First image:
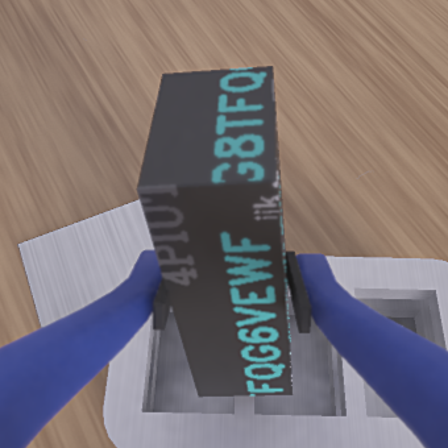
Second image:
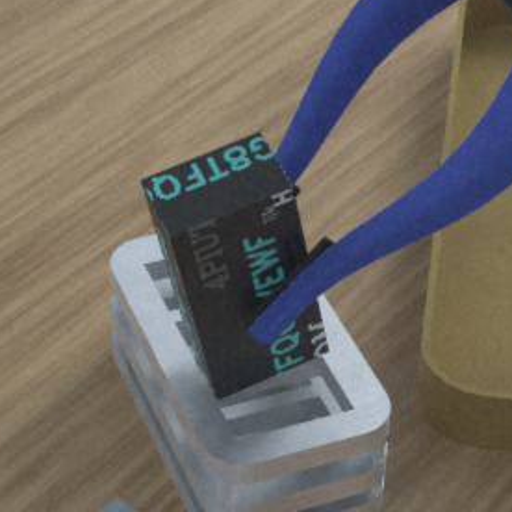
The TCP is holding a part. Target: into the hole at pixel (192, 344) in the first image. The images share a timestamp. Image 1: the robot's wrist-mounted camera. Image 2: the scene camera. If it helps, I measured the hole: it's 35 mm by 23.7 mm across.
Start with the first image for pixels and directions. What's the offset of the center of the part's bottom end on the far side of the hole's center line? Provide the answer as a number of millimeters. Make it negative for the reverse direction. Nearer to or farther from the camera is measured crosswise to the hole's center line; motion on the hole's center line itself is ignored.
0.1
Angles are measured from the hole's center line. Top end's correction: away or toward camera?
toward
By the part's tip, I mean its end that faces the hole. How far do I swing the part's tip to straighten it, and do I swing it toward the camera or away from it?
14°, away from the camera
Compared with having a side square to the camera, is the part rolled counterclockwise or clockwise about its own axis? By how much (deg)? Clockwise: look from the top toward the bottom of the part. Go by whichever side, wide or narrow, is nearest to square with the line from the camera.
Clockwise, 9°
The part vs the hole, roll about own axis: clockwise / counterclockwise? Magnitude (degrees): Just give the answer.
0°
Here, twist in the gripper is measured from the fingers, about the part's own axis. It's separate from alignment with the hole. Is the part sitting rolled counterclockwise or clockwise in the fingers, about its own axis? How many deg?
Clockwise, 1°
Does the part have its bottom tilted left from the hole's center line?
No
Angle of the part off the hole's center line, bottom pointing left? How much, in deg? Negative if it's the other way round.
-6
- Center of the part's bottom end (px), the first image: (246, 334)
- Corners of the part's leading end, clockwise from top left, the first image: (207, 283), (287, 280), (292, 395), (198, 397)
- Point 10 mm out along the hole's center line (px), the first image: (190, 332)
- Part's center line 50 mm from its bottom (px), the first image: (225, 201)
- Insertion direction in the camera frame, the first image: [-0.02, 0.56, 0.83]
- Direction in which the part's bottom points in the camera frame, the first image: [0.10, 0.74, 0.67]
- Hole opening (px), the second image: (280, 396)
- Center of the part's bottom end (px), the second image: (259, 348)
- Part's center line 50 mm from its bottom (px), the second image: (229, 235)
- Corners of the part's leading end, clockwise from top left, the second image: (189, 343), (298, 296), (329, 352), (217, 401)
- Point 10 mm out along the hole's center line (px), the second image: (282, 370)
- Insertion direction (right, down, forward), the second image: [-0.06, 0.83, 0.55]
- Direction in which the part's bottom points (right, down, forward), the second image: [0.11, 0.70, 0.71]
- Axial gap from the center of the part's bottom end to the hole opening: 6.4 mm
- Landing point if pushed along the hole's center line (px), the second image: (258, 364)
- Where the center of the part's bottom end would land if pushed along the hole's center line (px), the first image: (245, 342)
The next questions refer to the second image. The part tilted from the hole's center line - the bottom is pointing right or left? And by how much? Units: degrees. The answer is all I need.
Right, 10°
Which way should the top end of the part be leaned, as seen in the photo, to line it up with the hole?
Right
